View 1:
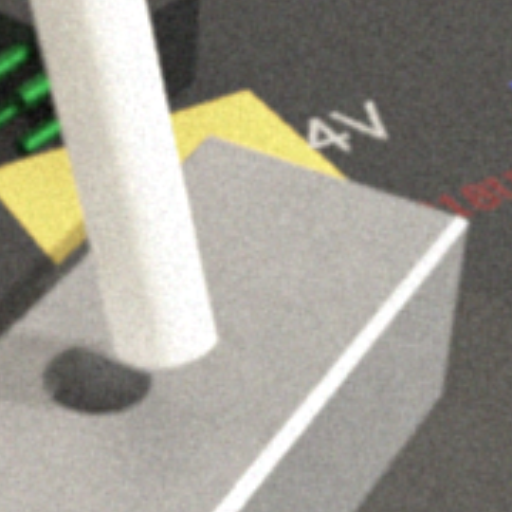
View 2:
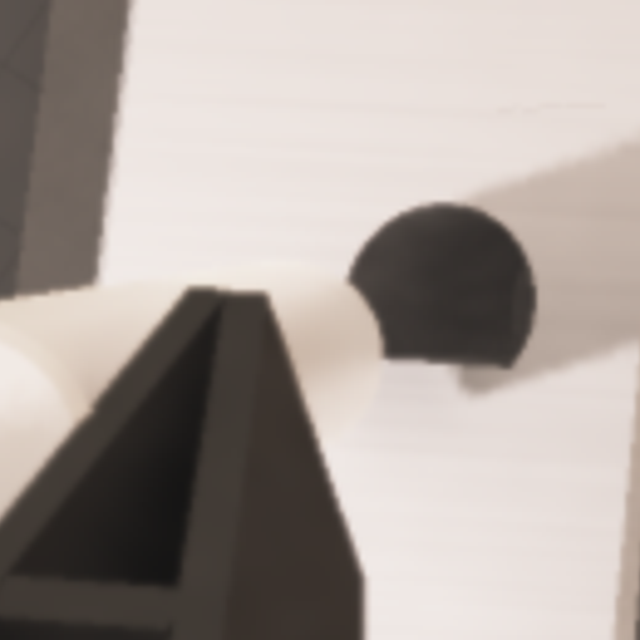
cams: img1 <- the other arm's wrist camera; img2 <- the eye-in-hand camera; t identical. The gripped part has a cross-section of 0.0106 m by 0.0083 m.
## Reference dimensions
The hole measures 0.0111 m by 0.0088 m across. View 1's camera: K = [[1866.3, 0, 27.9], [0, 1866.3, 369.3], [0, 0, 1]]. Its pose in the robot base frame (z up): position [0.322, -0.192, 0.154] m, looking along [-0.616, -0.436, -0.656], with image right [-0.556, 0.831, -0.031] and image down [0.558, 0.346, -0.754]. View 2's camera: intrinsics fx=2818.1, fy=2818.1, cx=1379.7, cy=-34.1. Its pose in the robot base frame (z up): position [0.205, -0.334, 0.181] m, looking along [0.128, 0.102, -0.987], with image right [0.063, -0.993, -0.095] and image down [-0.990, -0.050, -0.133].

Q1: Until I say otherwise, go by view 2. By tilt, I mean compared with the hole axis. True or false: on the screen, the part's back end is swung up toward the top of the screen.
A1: False
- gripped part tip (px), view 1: [168, 341]
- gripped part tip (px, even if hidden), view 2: [280, 359]
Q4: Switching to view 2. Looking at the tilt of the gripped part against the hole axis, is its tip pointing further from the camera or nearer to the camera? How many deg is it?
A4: further, 15.5°
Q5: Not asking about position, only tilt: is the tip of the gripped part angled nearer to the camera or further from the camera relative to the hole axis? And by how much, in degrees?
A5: further, 15.5°
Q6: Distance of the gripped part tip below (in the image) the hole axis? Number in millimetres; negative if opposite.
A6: 3
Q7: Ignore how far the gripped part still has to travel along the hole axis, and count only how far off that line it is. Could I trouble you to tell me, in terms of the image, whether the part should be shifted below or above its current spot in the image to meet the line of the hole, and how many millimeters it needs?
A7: Above, 3 mm
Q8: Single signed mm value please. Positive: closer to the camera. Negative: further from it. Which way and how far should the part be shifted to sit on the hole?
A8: 6
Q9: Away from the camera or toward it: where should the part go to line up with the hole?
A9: Toward it
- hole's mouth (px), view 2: [438, 303]
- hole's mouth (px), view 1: [97, 377]
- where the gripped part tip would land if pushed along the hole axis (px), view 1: [167, 380]
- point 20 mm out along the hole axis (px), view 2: [261, 296]
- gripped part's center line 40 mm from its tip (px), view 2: [67, 427]
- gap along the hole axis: 5 mm
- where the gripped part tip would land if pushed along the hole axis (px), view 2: [324, 359]
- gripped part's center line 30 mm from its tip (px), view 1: [105, 59]
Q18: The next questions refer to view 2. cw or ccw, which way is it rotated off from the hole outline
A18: cw
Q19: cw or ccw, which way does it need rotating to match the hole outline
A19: ccw
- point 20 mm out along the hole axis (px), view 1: [96, 217]
